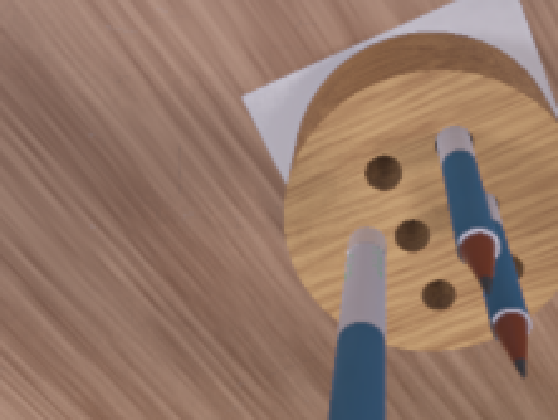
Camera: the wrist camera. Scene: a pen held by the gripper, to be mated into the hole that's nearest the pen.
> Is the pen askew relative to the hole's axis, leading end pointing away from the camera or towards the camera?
Away
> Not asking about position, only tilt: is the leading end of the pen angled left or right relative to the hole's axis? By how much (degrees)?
1 degree right
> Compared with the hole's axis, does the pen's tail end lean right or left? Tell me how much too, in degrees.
1 degree left
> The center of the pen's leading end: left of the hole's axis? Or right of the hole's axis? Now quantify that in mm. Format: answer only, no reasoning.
5.0 mm left
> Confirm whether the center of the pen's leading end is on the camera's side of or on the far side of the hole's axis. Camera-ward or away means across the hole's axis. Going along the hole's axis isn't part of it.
Far side
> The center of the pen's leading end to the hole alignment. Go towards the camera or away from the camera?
Towards
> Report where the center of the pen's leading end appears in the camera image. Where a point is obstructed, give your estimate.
x=367, y=243
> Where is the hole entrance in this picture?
x=383, y=173
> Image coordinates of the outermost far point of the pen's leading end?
x=367, y=258
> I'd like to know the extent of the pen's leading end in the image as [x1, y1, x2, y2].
[352, 229, 382, 258]
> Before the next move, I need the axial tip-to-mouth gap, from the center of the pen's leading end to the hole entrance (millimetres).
49.1
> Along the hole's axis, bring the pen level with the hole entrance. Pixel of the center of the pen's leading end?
x=367, y=177
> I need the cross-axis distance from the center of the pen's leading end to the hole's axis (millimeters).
5.2
